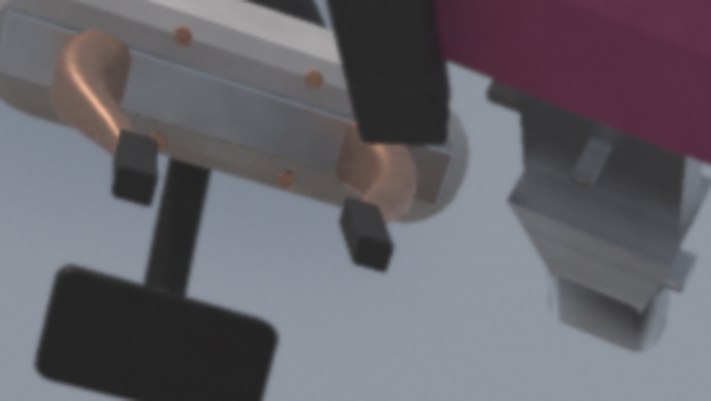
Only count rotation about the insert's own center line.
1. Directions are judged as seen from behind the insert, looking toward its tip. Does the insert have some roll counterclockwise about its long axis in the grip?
no
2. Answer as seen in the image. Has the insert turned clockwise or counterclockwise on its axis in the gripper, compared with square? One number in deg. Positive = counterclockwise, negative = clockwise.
-23
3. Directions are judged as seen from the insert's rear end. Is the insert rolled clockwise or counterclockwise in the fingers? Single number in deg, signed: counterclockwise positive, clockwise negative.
-23
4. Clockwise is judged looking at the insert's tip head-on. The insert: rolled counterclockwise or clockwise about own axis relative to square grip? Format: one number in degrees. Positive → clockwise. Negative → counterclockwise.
-23
